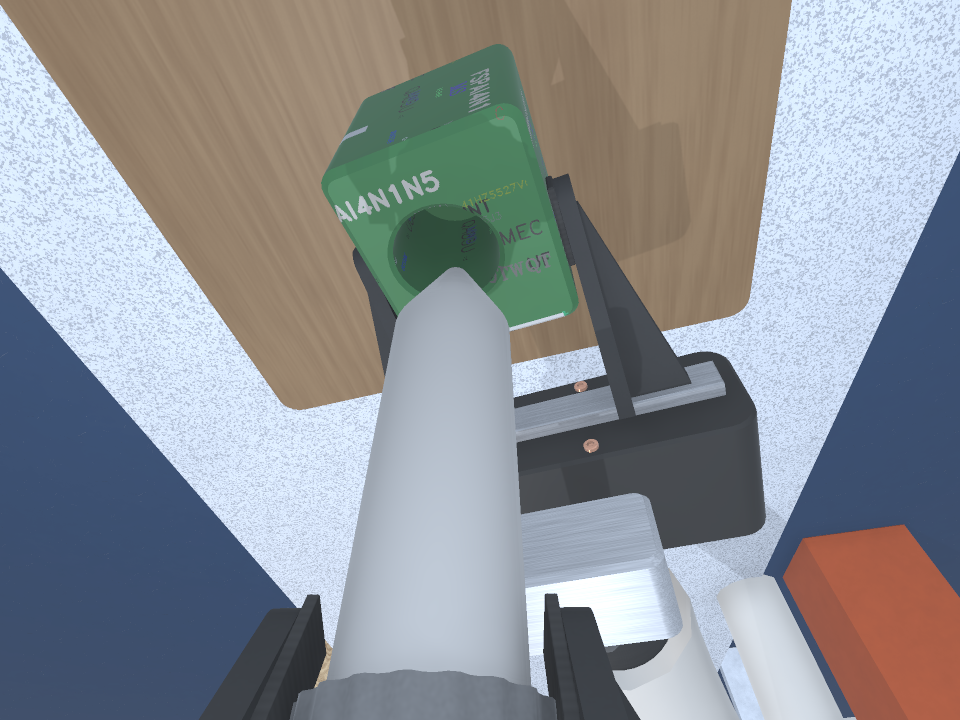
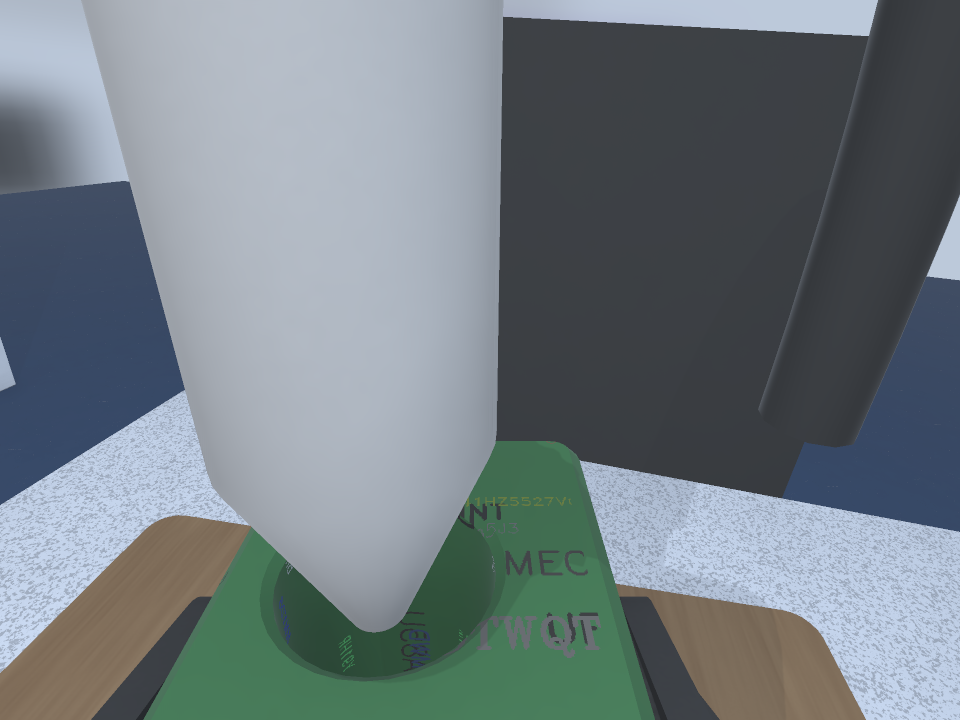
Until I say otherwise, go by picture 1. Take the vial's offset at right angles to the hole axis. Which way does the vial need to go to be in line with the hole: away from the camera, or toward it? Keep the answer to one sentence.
It needs to go toward the camera.
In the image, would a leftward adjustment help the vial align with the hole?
Yes
